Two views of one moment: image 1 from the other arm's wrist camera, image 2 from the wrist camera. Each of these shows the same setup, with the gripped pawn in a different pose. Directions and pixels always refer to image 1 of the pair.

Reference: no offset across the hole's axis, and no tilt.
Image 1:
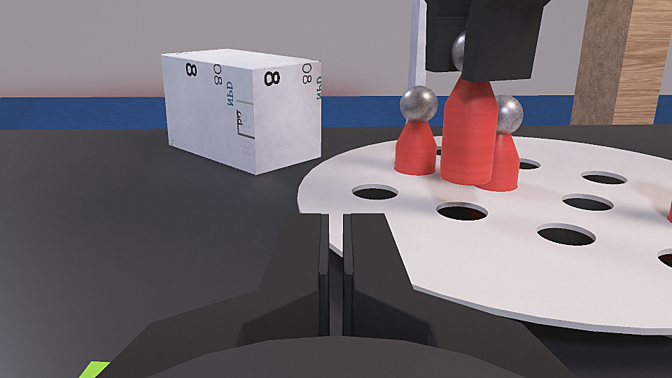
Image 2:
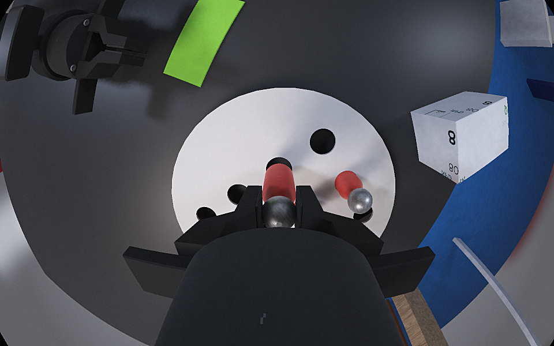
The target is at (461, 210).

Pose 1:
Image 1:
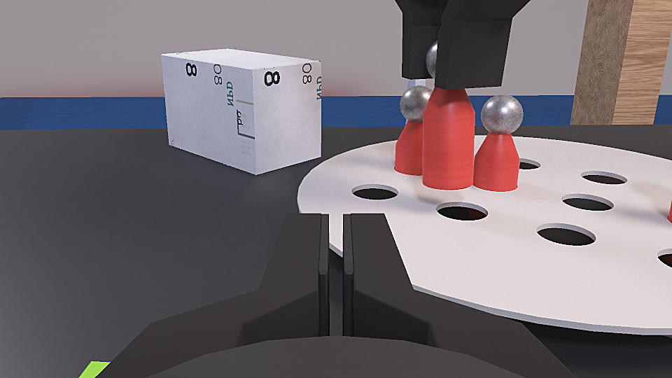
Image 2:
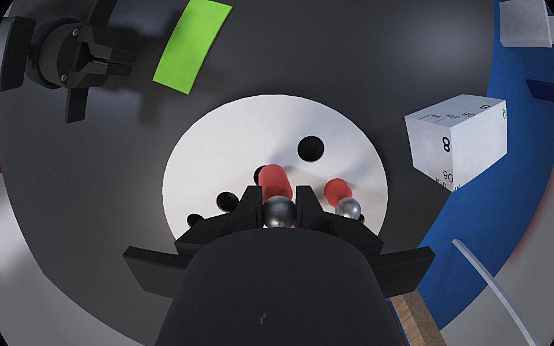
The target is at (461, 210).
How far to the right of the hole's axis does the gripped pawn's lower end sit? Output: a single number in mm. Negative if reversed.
-6.4

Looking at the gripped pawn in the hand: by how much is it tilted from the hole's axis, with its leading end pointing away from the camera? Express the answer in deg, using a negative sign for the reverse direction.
-4

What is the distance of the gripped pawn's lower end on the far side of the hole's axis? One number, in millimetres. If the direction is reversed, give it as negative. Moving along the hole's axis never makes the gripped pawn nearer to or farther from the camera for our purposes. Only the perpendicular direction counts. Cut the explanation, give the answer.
1.2

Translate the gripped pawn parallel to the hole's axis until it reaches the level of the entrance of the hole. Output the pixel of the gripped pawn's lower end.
(445, 208)

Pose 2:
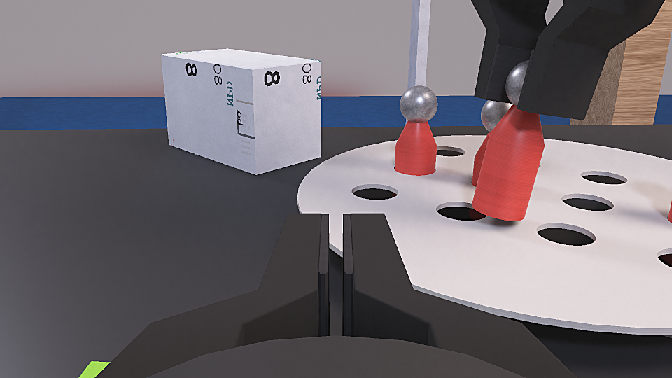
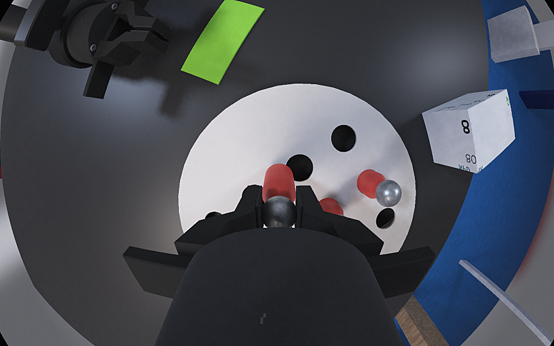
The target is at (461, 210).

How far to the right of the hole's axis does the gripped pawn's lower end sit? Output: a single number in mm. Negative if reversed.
13.2

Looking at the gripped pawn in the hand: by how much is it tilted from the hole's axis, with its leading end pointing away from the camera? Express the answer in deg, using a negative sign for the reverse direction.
-6

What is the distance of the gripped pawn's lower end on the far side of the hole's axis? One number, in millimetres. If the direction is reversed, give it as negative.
-8.3

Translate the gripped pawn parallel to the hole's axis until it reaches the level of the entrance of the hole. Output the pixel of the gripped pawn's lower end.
(496, 222)
